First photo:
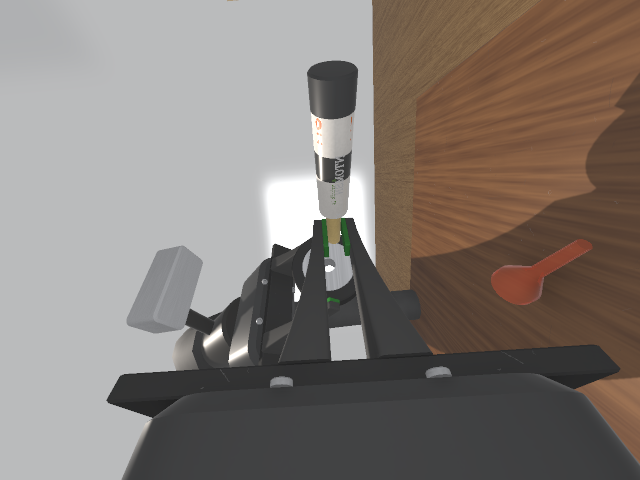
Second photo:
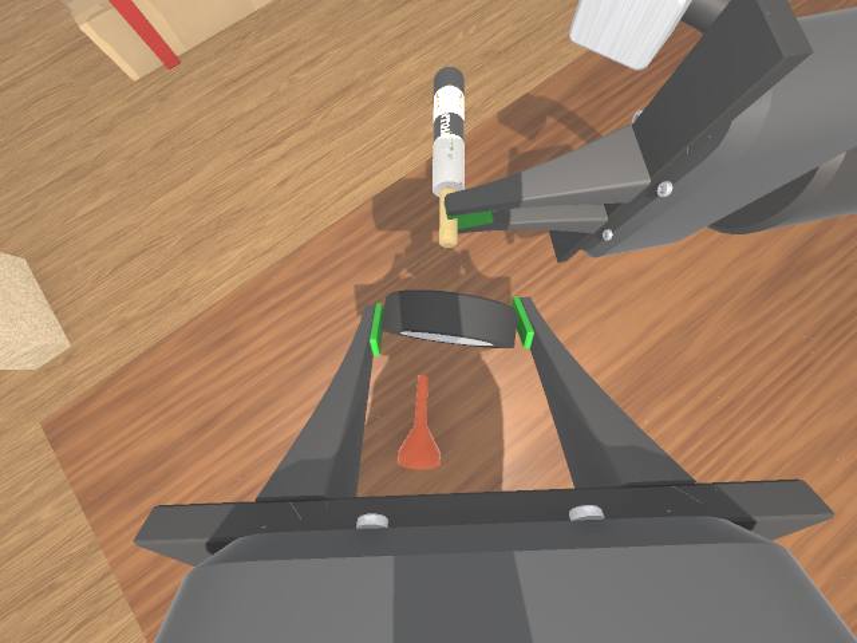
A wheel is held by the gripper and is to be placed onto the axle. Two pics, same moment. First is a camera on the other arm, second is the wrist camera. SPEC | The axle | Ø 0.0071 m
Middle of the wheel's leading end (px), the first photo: [328, 264]
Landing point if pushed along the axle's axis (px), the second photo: [450, 241]
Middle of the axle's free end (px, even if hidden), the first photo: [333, 240]
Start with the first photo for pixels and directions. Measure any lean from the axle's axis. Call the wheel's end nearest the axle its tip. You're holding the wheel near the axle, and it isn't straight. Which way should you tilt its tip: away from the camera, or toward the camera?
away
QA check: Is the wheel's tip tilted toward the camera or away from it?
The tip is tilted 7° toward the camera.
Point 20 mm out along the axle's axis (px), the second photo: [448, 294]
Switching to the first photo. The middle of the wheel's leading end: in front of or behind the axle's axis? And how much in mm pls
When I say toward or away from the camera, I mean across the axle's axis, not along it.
1.0 mm in front
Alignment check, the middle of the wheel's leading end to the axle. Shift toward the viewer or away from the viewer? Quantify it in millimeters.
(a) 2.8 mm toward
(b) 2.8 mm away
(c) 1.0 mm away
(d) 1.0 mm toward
c
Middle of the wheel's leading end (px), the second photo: [450, 306]
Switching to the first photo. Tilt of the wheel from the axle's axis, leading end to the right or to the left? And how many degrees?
2 deg left
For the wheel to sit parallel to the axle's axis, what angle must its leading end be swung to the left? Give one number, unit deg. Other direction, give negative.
-2
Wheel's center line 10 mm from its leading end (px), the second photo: [447, 333]
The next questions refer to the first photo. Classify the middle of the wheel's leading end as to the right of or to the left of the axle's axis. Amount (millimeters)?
3.6 mm left
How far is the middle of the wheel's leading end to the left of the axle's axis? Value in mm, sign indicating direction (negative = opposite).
3.6
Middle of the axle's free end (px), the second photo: [448, 245]
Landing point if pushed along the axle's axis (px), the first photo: [327, 241]
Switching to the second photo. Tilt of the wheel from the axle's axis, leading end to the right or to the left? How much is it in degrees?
7 deg right
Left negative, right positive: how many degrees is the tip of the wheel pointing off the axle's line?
7°
